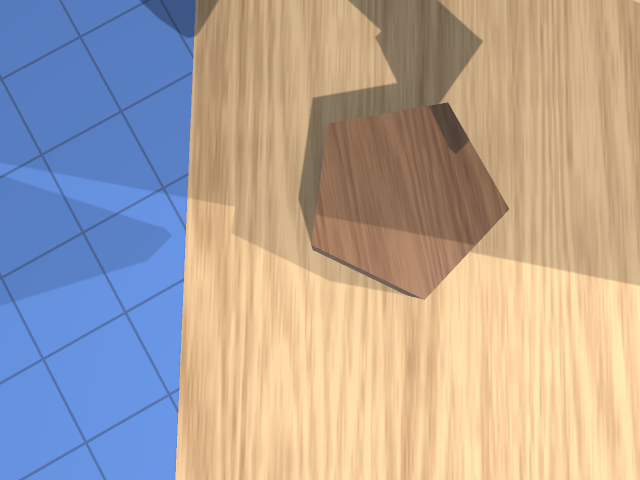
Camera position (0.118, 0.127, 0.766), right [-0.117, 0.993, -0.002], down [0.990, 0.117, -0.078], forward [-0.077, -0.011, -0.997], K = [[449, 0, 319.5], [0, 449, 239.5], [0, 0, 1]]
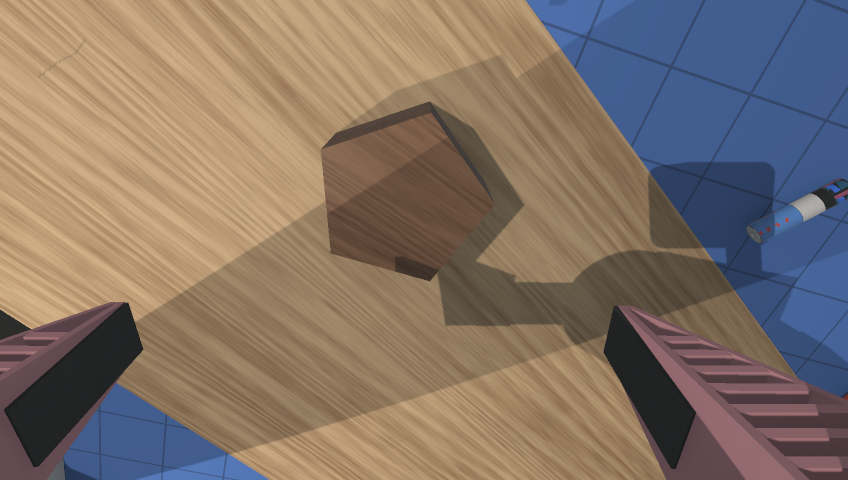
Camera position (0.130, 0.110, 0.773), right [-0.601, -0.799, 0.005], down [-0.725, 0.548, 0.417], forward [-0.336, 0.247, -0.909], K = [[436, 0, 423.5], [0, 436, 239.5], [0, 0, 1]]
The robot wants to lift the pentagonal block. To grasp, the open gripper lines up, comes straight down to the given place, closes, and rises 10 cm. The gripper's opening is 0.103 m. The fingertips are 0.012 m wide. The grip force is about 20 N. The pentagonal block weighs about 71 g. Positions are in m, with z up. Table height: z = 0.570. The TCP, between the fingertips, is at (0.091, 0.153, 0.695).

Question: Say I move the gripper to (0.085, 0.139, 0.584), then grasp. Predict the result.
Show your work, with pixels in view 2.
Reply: Open fingertips: (315, 171) and (546, 173)
Their height above the table: 0.014 m
Way in: clear.
The fingers overlap it by 0.019 m from their tips.
Width at the pads: 0.067 m
Once gripped, the pads press on it about 20° from head-on.
Weight: about 71 g
Center of mass: (403, 191), 0.008 m horizontally from the middle of where it's gripped
The pads can hold that.
Answer: It's held firmly, and lifts cleanly.
